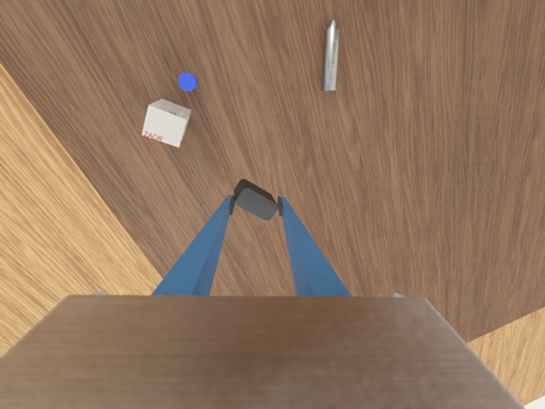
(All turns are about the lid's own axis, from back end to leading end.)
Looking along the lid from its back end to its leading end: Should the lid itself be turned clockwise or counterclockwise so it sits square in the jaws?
Counterclockwise

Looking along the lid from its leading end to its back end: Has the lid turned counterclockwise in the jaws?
Yes

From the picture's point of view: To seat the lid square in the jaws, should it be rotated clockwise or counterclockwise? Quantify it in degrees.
Counterclockwise, 31°

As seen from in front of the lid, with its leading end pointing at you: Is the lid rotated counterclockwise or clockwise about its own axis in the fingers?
Counterclockwise
